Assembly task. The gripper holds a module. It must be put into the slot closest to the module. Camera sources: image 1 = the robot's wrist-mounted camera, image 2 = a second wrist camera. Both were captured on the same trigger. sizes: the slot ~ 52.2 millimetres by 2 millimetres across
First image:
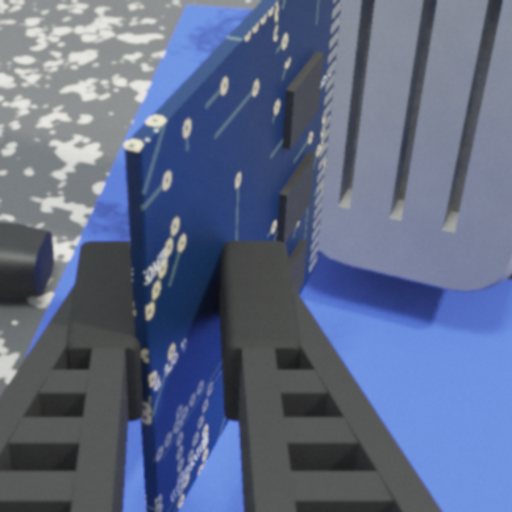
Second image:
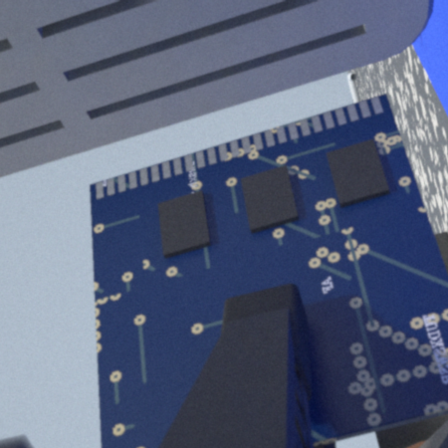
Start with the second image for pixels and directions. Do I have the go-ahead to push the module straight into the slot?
Yes. It's lined up and straight, so guide it straight in.
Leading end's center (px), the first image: (325, 115)
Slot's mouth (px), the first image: (360, 62)
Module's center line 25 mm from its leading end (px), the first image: (261, 209)
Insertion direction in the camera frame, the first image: [0.41, -0.59, 0.70]
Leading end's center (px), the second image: (235, 142)
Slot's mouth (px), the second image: (223, 73)
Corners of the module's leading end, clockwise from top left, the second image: (92, 182), (382, 93), (383, 101), (97, 189)
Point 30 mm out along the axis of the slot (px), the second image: (243, 196)
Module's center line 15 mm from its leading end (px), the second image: (247, 209)
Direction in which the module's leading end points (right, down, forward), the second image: [-0.16, -0.86, 0.49]
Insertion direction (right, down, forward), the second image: [-0.15, -0.86, 0.49]
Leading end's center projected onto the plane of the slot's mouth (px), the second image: (223, 73)
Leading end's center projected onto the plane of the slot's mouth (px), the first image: (361, 62)
